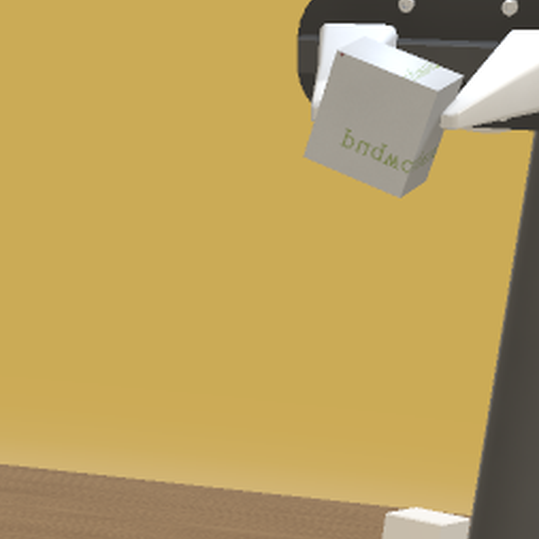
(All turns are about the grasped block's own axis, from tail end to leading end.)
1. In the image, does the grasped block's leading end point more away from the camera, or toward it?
Toward

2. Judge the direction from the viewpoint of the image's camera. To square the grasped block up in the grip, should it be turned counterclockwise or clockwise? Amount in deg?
Counterclockwise, 17°

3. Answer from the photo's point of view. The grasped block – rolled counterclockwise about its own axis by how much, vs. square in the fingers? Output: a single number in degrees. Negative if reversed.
-17
